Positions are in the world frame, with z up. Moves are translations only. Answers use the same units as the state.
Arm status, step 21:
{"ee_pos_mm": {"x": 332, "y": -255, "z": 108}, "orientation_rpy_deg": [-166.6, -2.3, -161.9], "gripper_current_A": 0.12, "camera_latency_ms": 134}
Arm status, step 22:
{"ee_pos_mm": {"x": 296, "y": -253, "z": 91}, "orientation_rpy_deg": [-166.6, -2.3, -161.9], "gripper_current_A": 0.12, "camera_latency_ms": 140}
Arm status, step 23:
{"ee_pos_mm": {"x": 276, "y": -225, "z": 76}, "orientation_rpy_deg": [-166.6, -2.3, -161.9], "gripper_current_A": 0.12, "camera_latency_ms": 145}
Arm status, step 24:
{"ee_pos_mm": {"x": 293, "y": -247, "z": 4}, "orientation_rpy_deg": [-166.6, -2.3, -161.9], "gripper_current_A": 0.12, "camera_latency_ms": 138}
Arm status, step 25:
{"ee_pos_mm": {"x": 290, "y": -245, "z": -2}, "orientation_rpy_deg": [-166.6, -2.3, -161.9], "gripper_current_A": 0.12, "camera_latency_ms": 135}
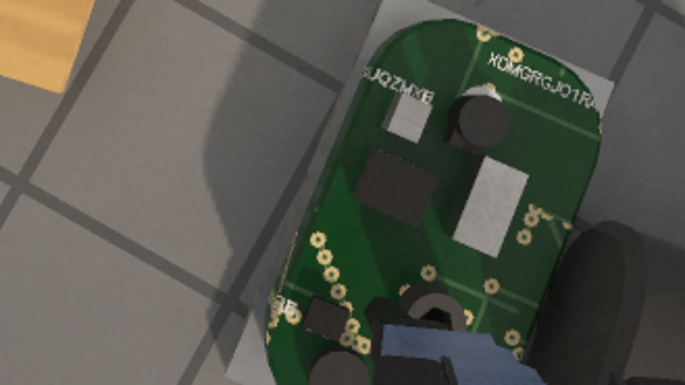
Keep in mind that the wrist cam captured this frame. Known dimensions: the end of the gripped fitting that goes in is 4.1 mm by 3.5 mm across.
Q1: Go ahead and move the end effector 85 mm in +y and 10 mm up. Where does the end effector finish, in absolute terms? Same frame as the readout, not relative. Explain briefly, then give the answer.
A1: Now at {"x": 290, "y": -245, "z": -2}
Move by {"x": 0, "y": 85, "z": 10}
x: 290 + 0 = 290
y: -245 + 85 = -160
z: -2 + 10 = 8
So: {"x": 290, "y": -160, "z": 8}

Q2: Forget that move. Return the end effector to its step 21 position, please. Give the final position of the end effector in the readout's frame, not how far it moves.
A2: {"x": 332, "y": -255, "z": 108}
